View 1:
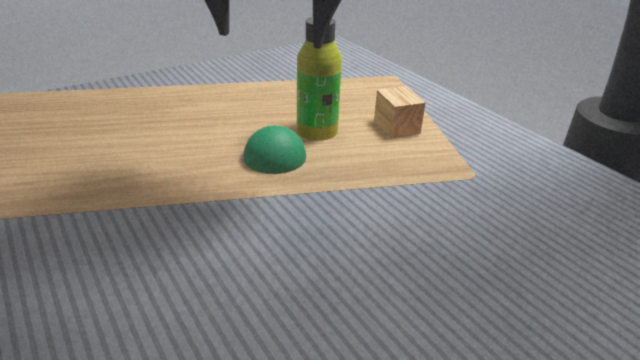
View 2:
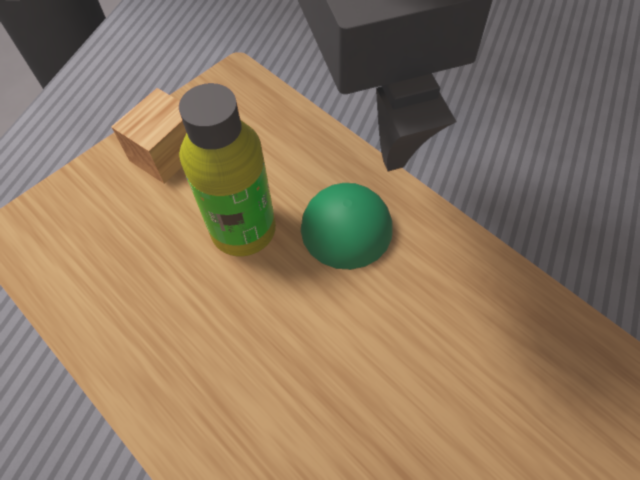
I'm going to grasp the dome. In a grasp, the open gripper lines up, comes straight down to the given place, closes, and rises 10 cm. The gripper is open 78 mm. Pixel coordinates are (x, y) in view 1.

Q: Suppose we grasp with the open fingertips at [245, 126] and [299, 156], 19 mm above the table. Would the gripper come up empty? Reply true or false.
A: true
